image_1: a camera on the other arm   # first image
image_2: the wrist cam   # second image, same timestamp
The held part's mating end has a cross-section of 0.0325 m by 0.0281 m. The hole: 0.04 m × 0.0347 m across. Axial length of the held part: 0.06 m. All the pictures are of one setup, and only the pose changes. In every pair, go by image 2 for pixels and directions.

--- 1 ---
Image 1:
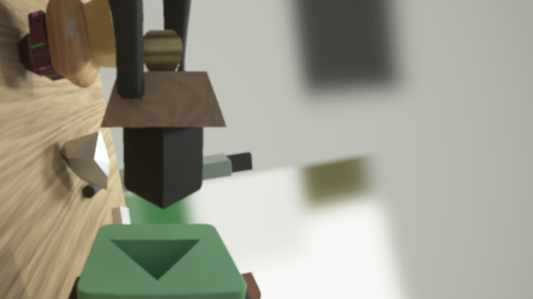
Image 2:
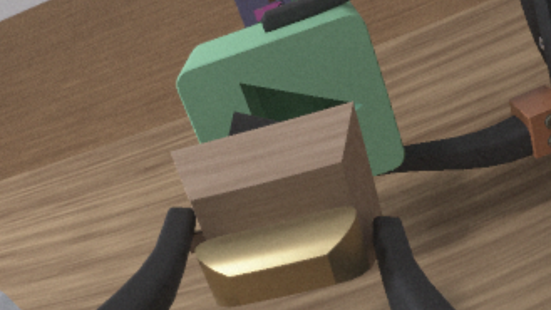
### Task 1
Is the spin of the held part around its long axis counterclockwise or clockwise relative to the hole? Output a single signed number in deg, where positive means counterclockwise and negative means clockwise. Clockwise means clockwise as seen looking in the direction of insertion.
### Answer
-2.8
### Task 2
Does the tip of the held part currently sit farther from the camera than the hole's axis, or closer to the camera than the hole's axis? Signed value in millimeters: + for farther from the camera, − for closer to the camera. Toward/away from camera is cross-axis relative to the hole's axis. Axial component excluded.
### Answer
-1.6
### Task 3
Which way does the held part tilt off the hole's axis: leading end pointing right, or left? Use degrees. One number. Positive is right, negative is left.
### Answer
0.0
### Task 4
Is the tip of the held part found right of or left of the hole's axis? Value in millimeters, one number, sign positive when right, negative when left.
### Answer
-3.7
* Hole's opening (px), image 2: (294, 127)
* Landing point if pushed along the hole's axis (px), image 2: (282, 123)

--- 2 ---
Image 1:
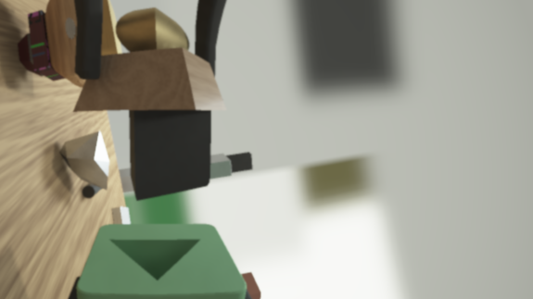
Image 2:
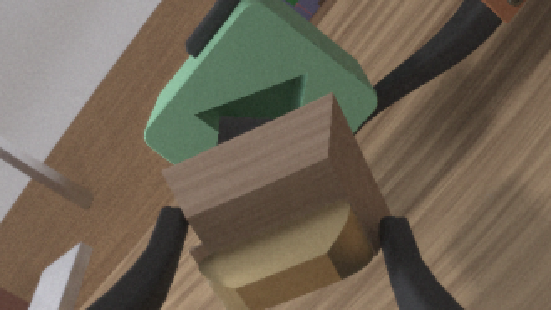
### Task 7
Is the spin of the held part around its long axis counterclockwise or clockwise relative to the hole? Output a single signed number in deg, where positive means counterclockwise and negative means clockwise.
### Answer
-24.4
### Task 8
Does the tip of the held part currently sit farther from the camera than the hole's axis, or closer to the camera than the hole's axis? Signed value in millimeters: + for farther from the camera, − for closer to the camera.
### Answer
-4.8
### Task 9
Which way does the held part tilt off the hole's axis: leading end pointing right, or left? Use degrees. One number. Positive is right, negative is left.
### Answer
0.0
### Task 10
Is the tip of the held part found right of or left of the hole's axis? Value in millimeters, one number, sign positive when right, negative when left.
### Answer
3.6
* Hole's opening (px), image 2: (263, 124)
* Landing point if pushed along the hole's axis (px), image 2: (273, 110)

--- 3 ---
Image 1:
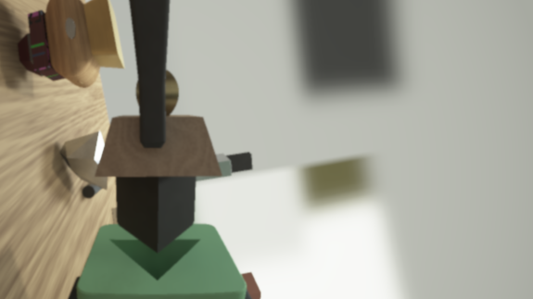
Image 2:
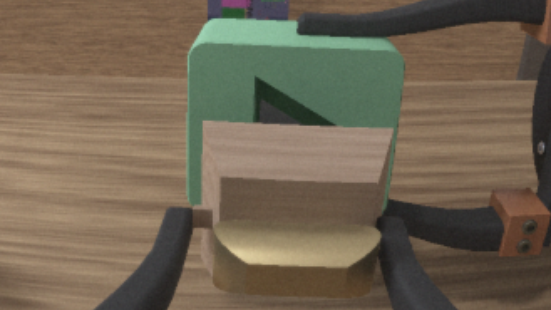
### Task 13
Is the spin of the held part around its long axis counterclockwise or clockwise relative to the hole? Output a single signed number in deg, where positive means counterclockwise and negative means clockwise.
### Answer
0.0
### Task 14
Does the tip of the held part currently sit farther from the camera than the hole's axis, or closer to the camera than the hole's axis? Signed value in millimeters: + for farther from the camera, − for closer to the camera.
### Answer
0.0
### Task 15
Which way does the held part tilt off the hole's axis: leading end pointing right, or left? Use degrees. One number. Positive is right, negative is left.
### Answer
0.0
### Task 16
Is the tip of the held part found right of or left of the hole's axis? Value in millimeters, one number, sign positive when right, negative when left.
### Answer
0.0
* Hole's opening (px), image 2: (291, 141)
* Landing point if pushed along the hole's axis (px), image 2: (291, 141)

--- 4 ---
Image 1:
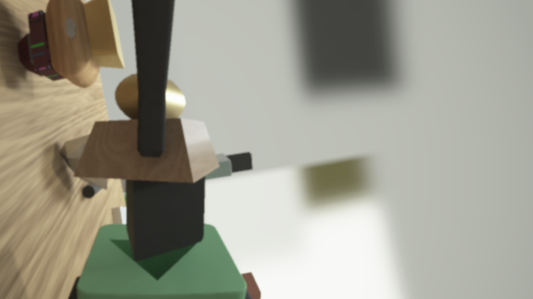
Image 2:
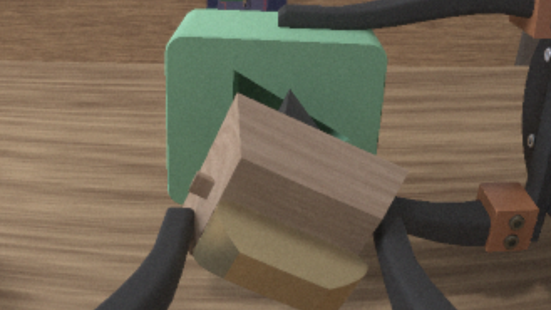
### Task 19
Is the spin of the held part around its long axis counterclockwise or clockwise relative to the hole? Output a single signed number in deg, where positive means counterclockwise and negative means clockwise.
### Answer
-22.0
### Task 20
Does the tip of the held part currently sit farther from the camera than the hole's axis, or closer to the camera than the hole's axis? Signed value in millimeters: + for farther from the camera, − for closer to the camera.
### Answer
1.0
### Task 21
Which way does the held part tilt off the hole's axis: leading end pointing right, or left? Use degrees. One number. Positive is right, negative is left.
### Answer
4.4
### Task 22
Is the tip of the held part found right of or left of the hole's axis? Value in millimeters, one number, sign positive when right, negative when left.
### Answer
6.9
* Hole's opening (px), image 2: (271, 136)
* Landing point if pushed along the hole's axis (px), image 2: (294, 138)

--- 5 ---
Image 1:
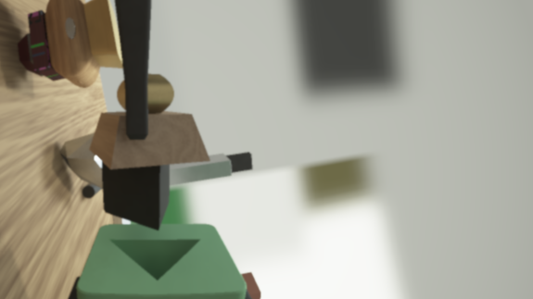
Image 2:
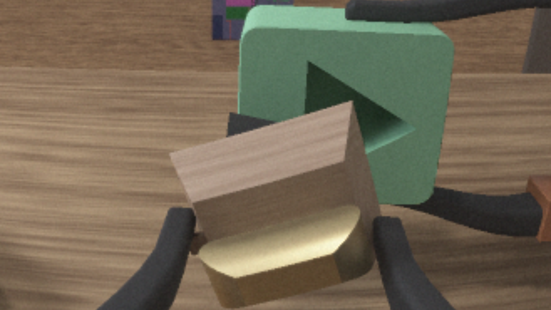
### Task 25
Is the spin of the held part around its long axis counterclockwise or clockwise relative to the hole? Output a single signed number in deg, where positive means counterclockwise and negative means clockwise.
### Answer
19.5
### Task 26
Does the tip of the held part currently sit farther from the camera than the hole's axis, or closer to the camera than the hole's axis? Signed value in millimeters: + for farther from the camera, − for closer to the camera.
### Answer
1.4
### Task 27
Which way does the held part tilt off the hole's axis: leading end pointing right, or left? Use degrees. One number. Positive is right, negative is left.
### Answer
-2.2
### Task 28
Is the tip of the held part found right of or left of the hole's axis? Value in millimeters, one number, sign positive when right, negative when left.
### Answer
-19.2
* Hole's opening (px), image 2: (341, 126)
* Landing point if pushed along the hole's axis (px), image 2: (278, 139)
